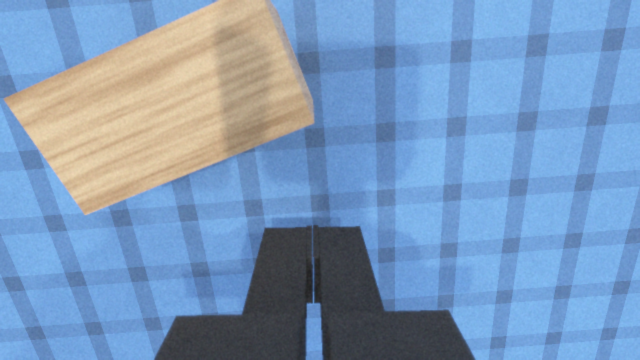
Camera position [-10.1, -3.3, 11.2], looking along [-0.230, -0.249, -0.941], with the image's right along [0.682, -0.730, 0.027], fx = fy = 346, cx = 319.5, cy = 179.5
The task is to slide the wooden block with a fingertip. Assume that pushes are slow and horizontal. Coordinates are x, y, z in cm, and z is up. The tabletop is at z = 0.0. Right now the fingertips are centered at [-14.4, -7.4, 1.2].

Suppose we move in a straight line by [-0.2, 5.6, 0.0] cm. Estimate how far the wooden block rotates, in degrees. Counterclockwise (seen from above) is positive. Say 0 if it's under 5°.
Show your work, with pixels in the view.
The push goes from [312, 246] to [165, 136].
In the view, it goes mostly left.
The center of mass is at [193, 99]. Projected to the push's height, it's at [202, 96].
The push's line passes below the center of mass.
Pushing left, below the center of mass, turns it clockwise.
Answer: -22
